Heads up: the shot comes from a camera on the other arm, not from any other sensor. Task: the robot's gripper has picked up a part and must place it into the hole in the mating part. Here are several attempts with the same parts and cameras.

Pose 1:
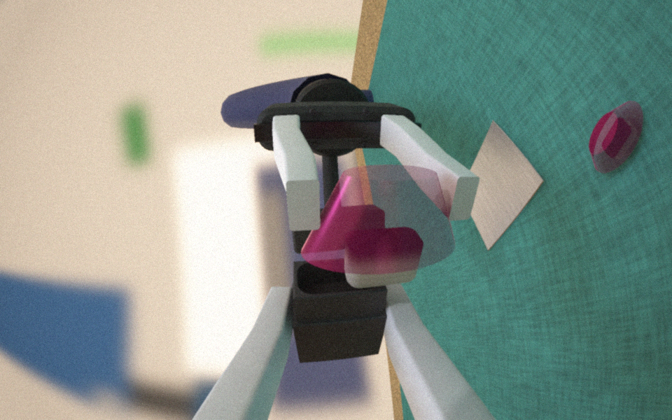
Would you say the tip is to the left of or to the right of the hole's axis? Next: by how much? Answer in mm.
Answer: right, 14.2 mm
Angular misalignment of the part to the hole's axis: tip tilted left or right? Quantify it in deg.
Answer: 0°
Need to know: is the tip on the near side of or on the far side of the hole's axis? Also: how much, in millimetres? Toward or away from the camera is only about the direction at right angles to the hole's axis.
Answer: far side, 2.4 mm
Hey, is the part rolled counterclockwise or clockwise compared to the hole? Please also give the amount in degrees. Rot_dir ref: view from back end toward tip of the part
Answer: clockwise, 1°

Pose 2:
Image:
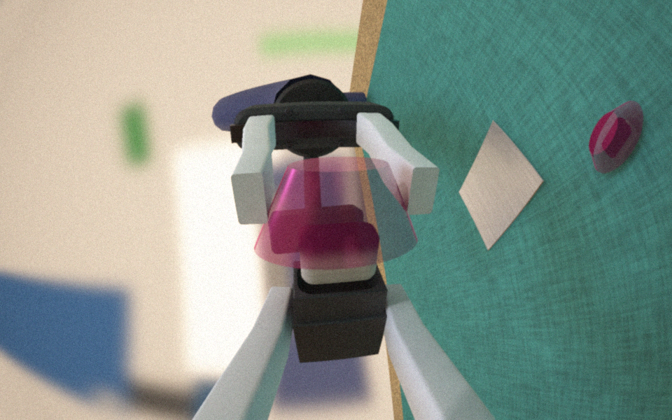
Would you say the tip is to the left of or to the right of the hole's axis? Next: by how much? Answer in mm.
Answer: 0.0 mm
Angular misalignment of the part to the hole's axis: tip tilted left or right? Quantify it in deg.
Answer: 0°
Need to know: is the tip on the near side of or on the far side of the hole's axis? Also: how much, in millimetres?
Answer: 0.0 mm
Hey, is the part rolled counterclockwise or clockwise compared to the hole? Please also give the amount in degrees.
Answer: 0°

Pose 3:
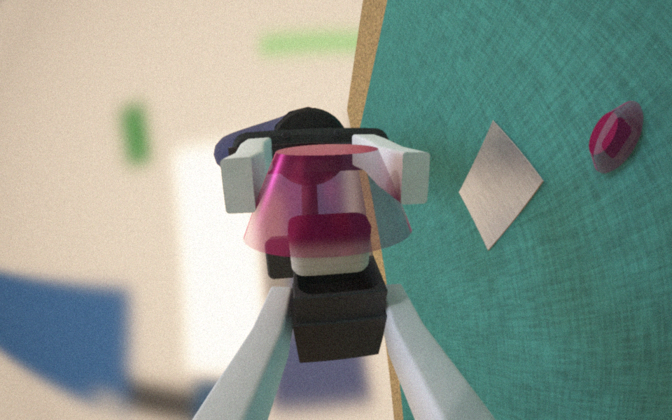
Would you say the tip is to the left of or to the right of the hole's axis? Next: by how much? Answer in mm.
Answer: left, 2.6 mm
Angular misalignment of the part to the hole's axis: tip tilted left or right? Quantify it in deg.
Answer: right, 1°
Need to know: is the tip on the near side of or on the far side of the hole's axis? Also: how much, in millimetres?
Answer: near side, 0.5 mm
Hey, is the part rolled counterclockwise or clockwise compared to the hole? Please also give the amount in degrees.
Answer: clockwise, 1°

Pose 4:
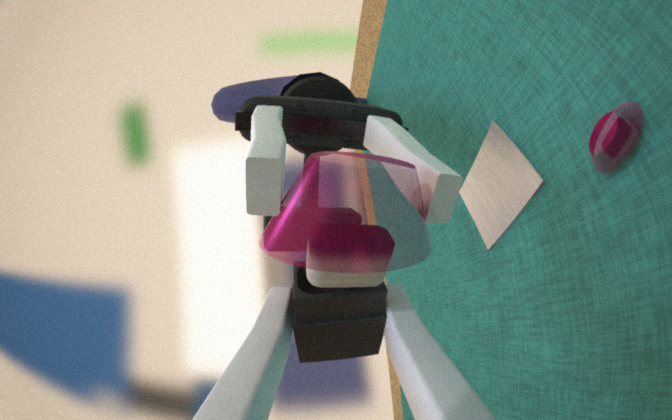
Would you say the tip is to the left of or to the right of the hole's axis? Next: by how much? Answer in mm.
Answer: right, 2.3 mm
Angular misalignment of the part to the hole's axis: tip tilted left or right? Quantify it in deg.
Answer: left, 7°
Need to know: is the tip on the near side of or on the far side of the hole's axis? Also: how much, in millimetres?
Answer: near side, 4.7 mm
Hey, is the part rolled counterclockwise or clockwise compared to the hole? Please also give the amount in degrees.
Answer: 0°

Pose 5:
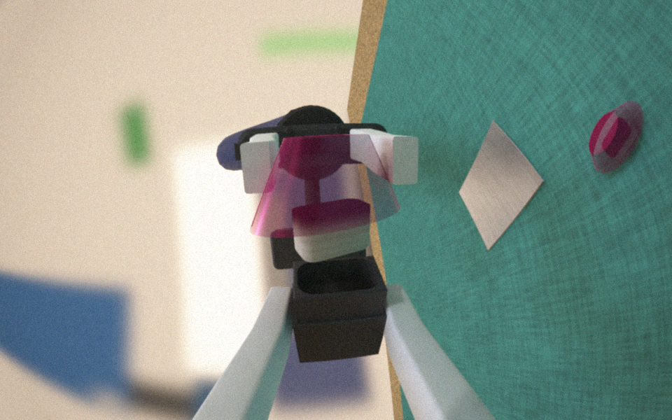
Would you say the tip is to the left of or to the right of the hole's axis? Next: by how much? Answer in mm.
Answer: left, 1.6 mm
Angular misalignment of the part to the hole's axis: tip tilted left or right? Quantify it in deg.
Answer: right, 2°
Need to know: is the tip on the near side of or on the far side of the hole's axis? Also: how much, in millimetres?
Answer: far side, 3.8 mm
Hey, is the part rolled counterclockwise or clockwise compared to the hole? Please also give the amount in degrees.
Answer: counterclockwise, 19°

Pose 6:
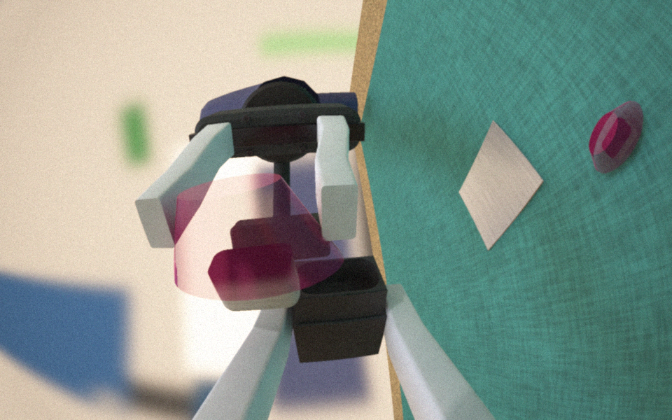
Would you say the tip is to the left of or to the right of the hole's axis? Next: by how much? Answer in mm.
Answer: left, 24.6 mm
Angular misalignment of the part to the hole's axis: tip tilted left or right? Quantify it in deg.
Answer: right, 6°
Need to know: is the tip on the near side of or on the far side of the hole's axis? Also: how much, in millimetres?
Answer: near side, 7.6 mm
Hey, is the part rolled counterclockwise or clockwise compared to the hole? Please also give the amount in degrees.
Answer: clockwise, 1°

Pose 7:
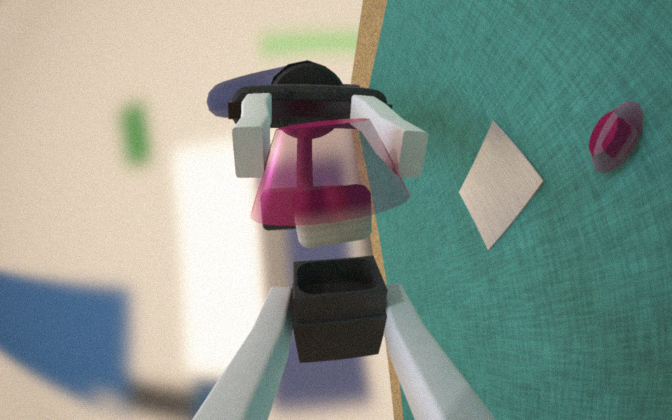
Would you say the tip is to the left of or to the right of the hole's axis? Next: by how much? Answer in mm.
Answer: left, 1.2 mm
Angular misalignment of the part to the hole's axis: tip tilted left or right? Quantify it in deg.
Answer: right, 6°
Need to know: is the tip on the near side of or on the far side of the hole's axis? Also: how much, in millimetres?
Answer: far side, 6.9 mm
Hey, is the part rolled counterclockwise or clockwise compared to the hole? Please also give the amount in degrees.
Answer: counterclockwise, 1°

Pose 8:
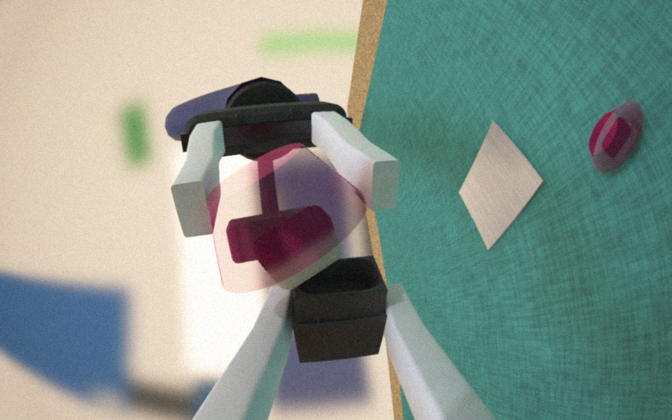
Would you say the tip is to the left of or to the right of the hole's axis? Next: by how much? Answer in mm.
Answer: left, 9.6 mm
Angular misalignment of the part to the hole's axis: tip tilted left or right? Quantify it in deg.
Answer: right, 19°
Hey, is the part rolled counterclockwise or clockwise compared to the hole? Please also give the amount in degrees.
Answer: counterclockwise, 21°
